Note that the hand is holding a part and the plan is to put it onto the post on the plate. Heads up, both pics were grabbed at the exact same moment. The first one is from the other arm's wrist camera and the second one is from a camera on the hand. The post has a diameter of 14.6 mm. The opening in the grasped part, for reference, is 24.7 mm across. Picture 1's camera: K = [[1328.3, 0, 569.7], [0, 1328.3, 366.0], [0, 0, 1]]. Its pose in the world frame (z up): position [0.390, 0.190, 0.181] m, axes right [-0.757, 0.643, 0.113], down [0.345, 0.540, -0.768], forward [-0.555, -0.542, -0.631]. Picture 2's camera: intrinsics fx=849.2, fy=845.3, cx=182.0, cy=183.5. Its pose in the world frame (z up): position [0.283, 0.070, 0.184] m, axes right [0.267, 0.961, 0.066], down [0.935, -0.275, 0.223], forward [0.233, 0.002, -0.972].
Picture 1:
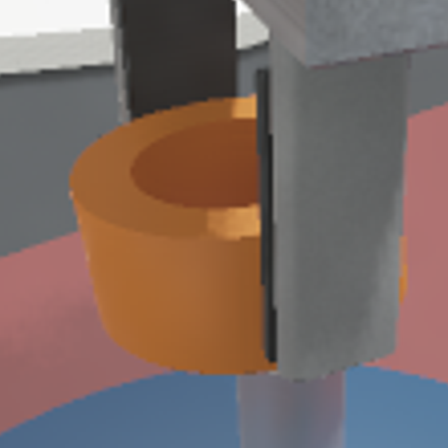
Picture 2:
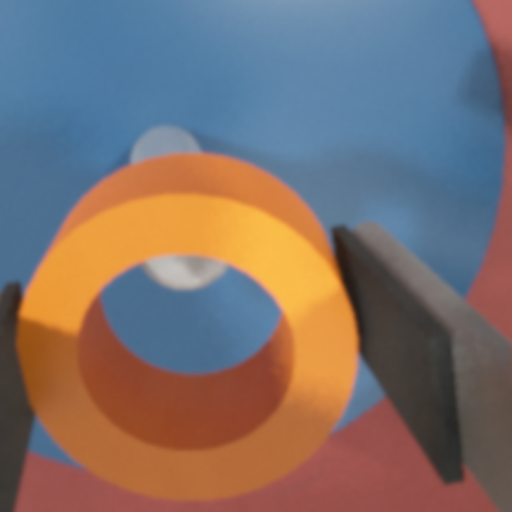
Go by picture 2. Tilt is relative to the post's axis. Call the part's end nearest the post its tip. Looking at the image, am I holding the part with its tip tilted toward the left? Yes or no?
No
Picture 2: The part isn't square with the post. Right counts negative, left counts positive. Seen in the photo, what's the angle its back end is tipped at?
7.4°
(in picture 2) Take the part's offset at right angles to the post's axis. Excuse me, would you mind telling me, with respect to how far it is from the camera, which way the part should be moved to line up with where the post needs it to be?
Nearer the camera
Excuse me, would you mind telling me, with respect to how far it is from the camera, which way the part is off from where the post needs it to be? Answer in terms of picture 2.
Too far from the camera
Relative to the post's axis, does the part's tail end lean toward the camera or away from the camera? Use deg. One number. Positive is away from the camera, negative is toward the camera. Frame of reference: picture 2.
1.9
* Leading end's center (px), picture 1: [256, 290]
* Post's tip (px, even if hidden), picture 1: [290, 334]
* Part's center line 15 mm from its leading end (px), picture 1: [240, 184]
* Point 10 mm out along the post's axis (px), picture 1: [288, 273]
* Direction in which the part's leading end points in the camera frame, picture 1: [-0.01, 0.82, 0.57]
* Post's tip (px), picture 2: [186, 243]
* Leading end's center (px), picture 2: [192, 291]
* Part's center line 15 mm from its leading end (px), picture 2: [186, 343]
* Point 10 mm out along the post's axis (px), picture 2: [192, 265]
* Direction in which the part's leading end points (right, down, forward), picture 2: [0.05, -0.28, 0.96]
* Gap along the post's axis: 8.3 mm
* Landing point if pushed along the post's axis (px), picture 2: [187, 271]
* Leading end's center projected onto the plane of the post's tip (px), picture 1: [258, 341]
